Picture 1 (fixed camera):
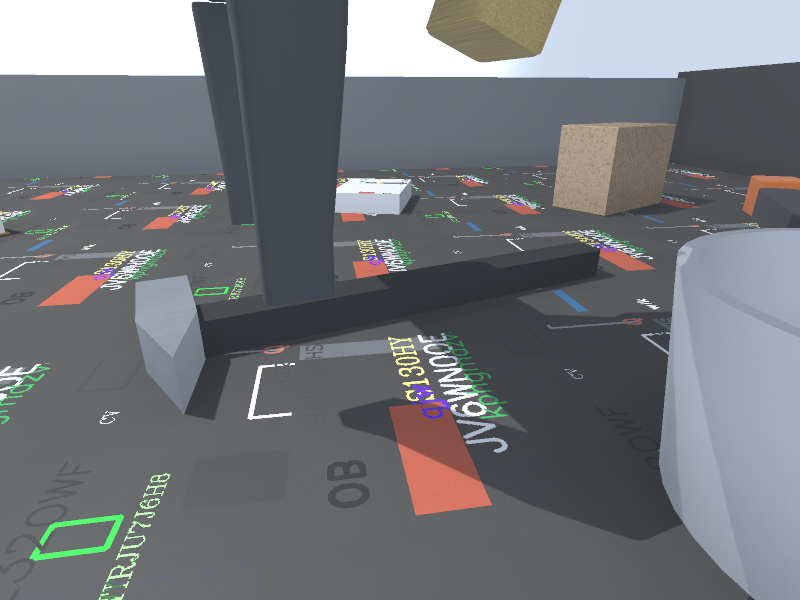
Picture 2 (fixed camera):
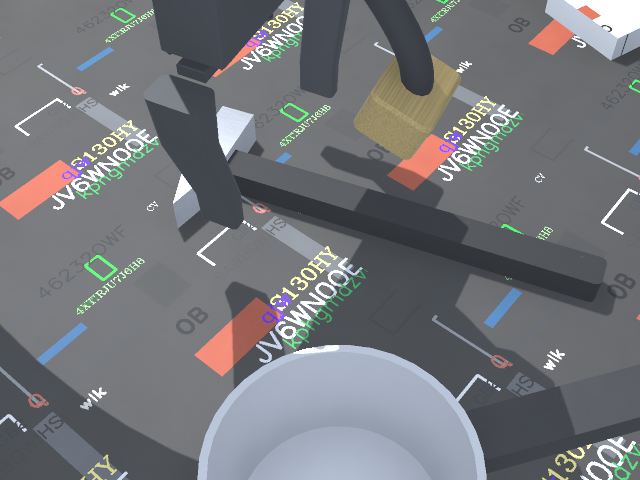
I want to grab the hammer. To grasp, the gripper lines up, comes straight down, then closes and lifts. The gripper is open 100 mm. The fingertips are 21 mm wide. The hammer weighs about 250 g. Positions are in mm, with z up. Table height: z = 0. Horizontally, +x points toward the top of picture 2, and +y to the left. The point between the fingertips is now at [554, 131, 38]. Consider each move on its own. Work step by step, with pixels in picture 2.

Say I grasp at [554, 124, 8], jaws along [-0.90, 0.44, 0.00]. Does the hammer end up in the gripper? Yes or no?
Open fingertips: [245, 249] and [326, 133]
Their height above the table: 8 mm
Way in: clear.
The fingers overlap it by 8 mm from their tips.
Width at the pads: 19 mm
Once gripped, the pads press on it head-on.
Weight: about 250 g
Center of mass: [242, 167], 30 mm horizontally from the middle of where it's gripped
The pads can hold that.
Answer: Yes

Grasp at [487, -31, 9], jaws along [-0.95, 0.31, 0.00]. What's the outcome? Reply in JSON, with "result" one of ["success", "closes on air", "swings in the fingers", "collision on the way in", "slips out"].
Open fingertips: [570, 357] and [595, 210]
Their height above the table: 9 mm
Way in: clear.
The fingers overlap it by 7 mm from their tips.
Width at the pads: 19 mm
Once gripped, the pads press on it head-on.
Weight: about 250 g
Center of mass: [242, 167], 199 mm horizontally from the middle of where it's gripped
That's more twist than the pads can resist.
Answer: {"result": "swings in the fingers"}

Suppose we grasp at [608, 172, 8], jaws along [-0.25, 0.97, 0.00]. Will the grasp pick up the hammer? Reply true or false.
Open fingertips: [131, 137] and [292, 108]
Their height above the table: 8 mm
Way in: clear.
The fingers overlap it by 13 mm from their tips.
They meet a corner or a slope.
That's too steep for friction to hold.
Answer: false

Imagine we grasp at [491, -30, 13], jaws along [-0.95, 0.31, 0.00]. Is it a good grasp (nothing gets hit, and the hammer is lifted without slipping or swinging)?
Open fingertips: [569, 345] and [594, 199]
Their height above the table: 13 mm
Way in: clear.
The fingers overlap it by 3 mm from their tips.
Width at the pads: 19 mm
Once gripped, the pads press on it head-on.
Weight: about 250 g
Center of mass: [242, 167], 197 mm horizontally from the middle of where it's gripped
That's more twist than the pads can resist.
Answer: No

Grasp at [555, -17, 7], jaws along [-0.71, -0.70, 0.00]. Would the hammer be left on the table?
Open fingertips: [468, 141] and [611, 232]
Their height above the table: 7 mm
Way in: clear.
Between the pads: nothing. They close 18 mm to the side of it.
Answer: Yes

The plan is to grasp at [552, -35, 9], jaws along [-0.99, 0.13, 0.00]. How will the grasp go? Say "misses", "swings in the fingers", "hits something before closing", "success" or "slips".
Open fingertips: [572, 255] and [564, 127]
Their height above the table: 9 mm
Way in: a finger hits the hammer at [596, 263].
Answer: hits something before closing

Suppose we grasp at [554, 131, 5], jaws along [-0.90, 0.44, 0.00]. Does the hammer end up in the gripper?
Open fingertips: [233, 251] and [315, 135]
Their height above the table: 5 mm
Way in: clear.
The fingers overlap it by 10 mm from their tips.
Width at the pads: 18 mm
Once gripped, the pads press on it head-on.
Weight: about 250 g
Center of mass: [242, 167], 24 mm horizontally from the middle of where it's gripped
The pads can hold that.
Answer: Yes
